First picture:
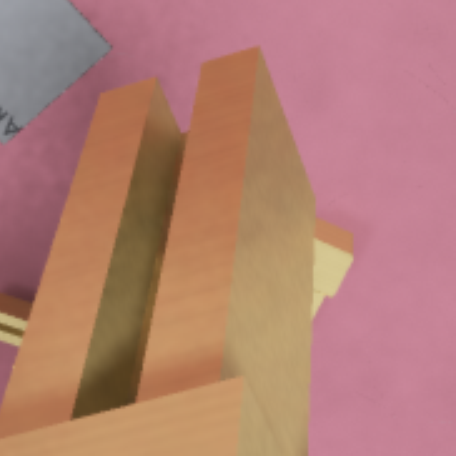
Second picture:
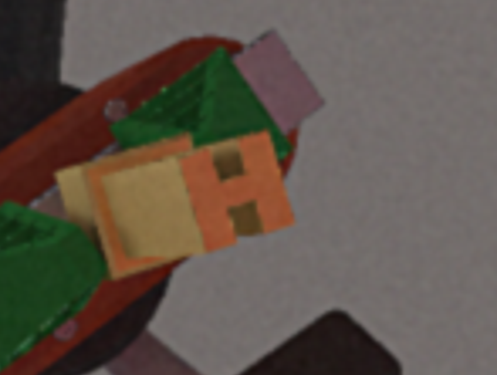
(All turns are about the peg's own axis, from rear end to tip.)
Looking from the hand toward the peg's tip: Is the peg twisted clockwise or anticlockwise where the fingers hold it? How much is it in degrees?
19° anticlockwise
